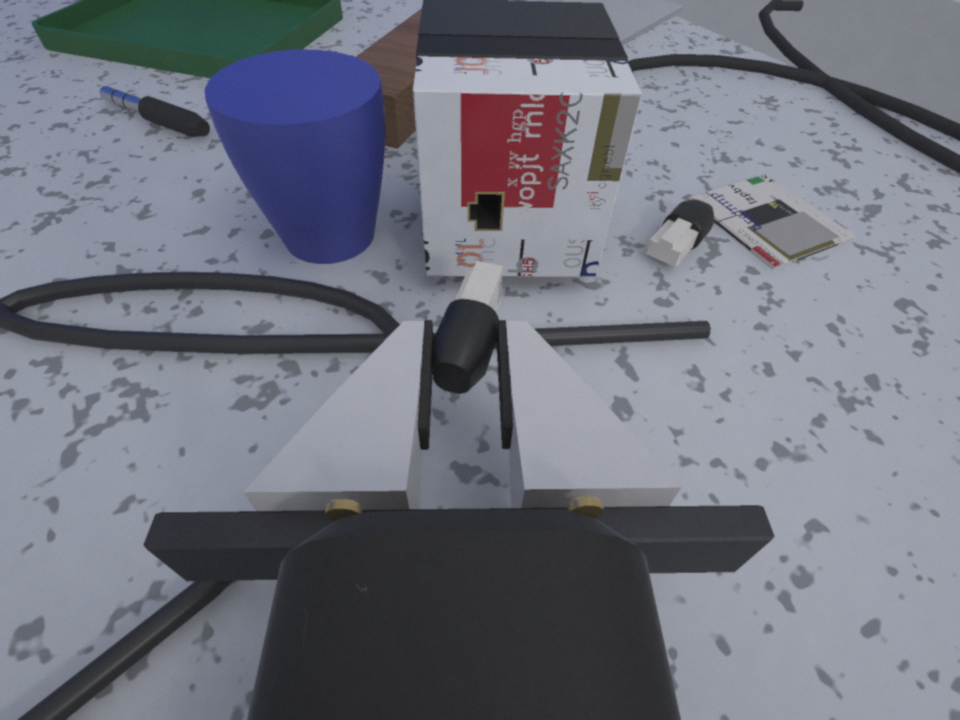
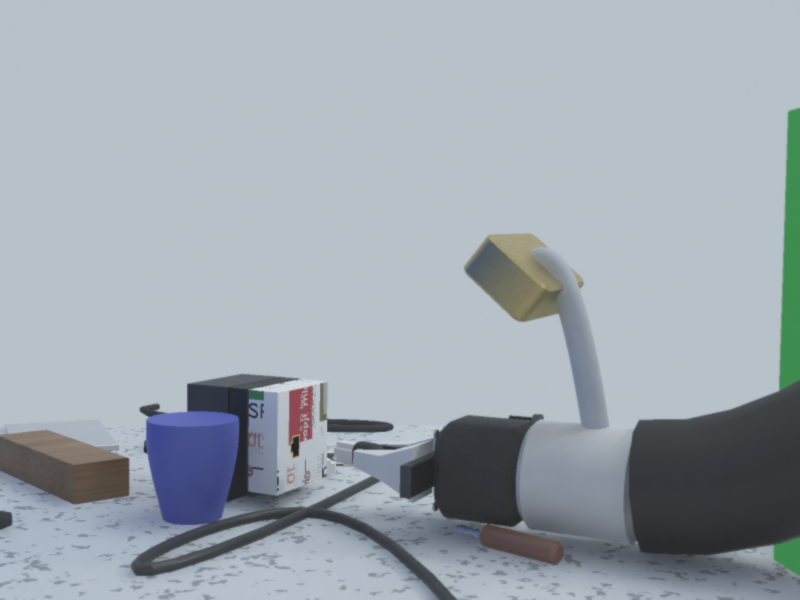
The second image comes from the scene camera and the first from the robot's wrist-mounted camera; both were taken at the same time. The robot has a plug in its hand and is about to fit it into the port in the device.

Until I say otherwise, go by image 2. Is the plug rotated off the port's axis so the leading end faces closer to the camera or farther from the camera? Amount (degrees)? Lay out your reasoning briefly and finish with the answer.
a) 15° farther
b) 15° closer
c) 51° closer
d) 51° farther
If it were straight, the plug would be seen about 61° from end-on
It's seen about 46° from end-on
Its back end leans 61 - 46 = 15° closer to the camera, so its leading end points farther from the camera
So: a
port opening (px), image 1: (489, 212)
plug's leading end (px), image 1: (489, 280)
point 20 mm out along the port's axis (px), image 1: (491, 256)
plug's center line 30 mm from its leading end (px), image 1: (455, 369)
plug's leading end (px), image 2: (340, 450)
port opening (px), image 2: (296, 446)
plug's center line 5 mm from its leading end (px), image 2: (346, 452)
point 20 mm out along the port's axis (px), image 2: (325, 449)
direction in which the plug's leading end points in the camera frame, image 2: [-0.74, -0.04, 0.68]
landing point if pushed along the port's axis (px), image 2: (295, 445)
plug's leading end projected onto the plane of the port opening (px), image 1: (486, 210)
